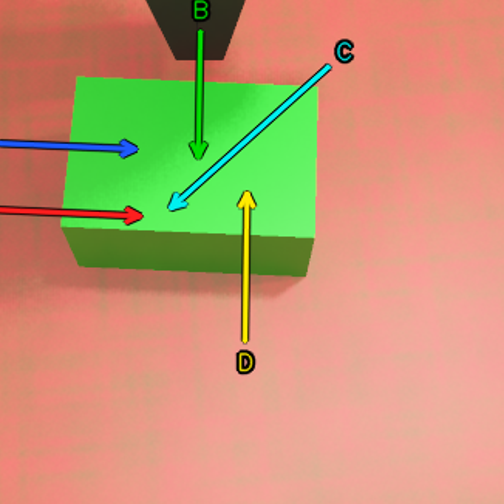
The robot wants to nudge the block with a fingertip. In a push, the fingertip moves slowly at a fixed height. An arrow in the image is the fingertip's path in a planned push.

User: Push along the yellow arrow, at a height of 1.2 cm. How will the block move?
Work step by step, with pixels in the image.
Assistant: The push goes from (244, 340) to (247, 193).
In the image, it goes mostly up.
The center of mass is at (194, 179). Projected to the push's height, it's at (195, 183).
The push's line passes right of the center of mass.
Pushing up, right of the center of mass, turns it counterclockwise.
Answer: It slides, and turns counterclockwise by about 25° (seen from above).
